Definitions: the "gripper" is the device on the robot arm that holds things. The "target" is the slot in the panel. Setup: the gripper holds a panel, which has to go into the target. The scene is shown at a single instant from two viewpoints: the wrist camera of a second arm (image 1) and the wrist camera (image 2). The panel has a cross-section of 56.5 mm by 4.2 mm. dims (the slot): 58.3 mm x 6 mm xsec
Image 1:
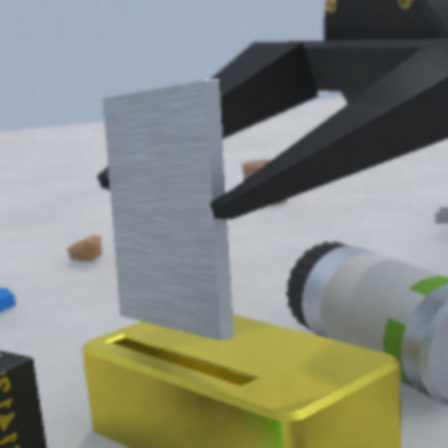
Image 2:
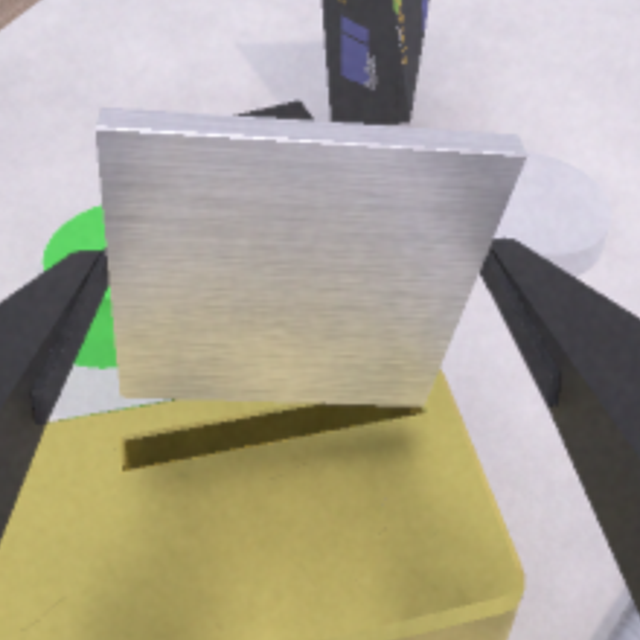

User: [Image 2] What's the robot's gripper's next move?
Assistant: Tilt the panel's tail end 6.3° to the left and 6.0° further from the camera, pivoting on its bottom. Roll it 9.4° anticlockwise, as seen from its tail end. Then guide it straight in.
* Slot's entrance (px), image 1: (177, 358)
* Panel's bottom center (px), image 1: (172, 326)
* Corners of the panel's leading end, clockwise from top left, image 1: (120, 316), (132, 314), (234, 338), (220, 341)
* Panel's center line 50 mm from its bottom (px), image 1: (159, 149)
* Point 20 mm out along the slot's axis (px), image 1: (170, 292)
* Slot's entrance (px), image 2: (275, 424)
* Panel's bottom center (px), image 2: (275, 391)
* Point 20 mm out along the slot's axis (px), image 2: (272, 359)
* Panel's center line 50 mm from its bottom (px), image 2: (303, 213)
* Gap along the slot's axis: 10 mm
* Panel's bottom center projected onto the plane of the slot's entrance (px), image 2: (276, 422)
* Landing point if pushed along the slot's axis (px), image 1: (175, 358)

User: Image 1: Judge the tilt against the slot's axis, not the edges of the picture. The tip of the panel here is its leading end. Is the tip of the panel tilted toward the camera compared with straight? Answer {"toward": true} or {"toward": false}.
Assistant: {"toward": true}

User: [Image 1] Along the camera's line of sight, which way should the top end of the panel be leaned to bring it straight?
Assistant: Toward the camera
